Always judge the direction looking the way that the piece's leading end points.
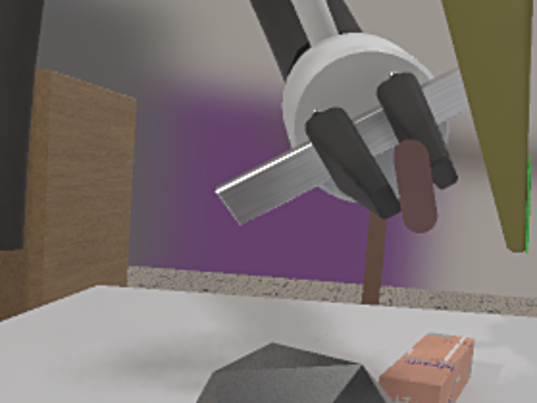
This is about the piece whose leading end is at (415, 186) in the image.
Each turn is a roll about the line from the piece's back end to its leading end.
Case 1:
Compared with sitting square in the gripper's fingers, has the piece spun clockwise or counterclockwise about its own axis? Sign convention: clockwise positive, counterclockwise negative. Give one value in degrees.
-19.4
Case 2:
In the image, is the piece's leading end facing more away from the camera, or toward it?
Toward
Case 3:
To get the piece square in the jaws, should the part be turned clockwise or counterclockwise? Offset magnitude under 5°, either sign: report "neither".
Clockwise
